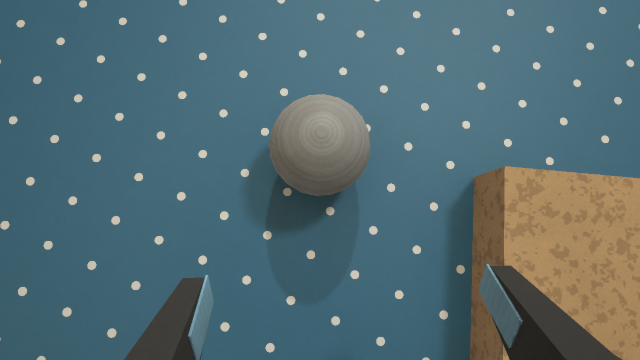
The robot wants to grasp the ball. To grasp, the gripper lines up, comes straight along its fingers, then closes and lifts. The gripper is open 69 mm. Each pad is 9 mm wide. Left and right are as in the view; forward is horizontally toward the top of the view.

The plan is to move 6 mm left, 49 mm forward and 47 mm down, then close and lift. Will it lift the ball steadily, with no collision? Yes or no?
Yes
